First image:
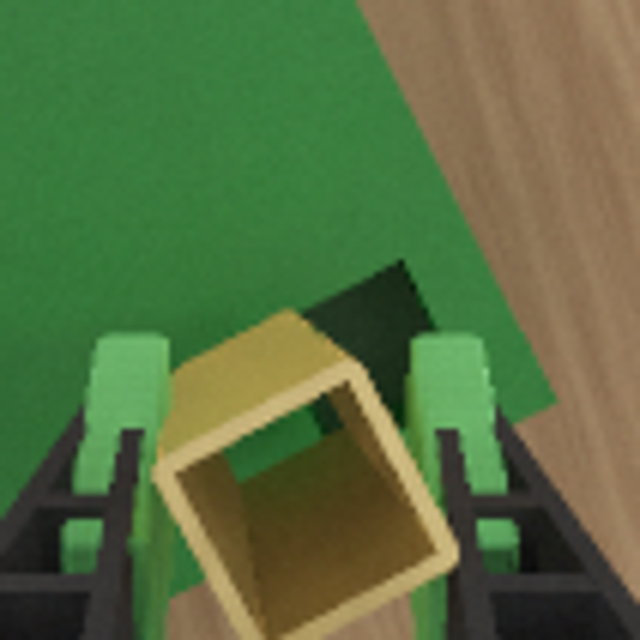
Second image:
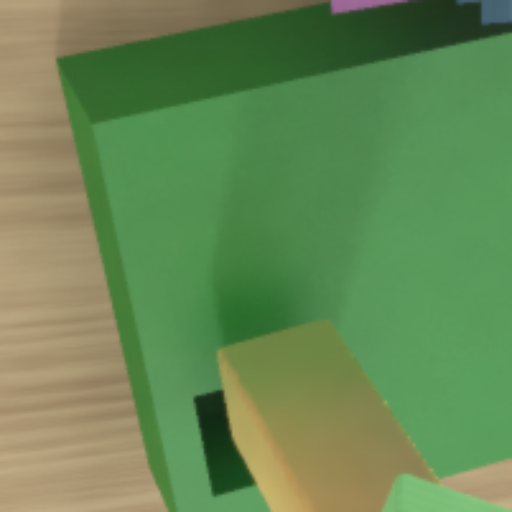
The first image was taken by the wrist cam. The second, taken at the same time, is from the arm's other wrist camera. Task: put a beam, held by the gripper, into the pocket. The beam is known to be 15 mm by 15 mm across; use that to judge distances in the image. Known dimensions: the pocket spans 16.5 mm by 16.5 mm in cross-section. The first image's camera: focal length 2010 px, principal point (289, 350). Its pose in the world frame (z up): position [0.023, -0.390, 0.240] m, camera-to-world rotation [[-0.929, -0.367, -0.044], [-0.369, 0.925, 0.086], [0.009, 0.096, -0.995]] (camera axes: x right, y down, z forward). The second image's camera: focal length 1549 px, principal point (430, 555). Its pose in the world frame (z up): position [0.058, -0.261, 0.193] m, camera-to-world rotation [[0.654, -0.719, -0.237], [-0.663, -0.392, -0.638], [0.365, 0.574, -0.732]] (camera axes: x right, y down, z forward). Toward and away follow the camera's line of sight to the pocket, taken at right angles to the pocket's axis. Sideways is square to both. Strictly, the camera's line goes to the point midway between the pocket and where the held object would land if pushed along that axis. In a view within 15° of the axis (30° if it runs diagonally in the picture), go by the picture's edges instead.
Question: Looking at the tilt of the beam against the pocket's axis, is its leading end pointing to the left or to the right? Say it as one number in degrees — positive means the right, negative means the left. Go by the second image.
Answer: 0

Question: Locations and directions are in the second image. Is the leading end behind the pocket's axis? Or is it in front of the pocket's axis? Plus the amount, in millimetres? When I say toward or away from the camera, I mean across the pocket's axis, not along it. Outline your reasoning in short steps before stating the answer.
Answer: Leading end at (281, 381), pocket at (262, 432)
Gap along the axis ≈ 7.3 mm
Pushed straight in, it lands at (264, 354)
Its miss has a component of 66.5 px toward the viewer
Scale that way ≈ 6.24 px/mm
Offset = 66.5 / 6.24 = 10.7 mm
Answer: In front, 10.7 mm

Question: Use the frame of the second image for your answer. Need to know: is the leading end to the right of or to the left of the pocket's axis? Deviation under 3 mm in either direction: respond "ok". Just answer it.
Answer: Right

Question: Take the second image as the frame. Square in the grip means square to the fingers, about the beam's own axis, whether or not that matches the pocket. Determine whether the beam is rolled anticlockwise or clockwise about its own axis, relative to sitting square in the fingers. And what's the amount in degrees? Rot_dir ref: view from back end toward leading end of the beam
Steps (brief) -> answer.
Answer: Across its leading end, its midline runs from (225, 398) to (336, 365)
Square in the fingers, that would run from (227, 373) to (333, 389)
So it's rolled about 28° anticlockwise
Answer: Anticlockwise, 28°
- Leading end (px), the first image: (263, 402)
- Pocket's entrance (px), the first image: (369, 361)
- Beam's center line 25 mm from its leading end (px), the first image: (272, 425)
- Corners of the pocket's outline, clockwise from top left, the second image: (192, 397), (313, 365), (327, 464), (212, 497)
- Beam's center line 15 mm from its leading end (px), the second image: (321, 447)
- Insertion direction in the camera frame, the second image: [-0.37, -0.57, 0.73]
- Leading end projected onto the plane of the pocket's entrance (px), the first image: (264, 394)

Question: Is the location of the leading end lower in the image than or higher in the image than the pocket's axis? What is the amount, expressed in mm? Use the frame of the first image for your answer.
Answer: Lower, 3.6 mm

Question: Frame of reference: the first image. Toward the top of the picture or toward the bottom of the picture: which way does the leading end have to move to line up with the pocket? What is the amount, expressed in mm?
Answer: Up, 3.6 mm
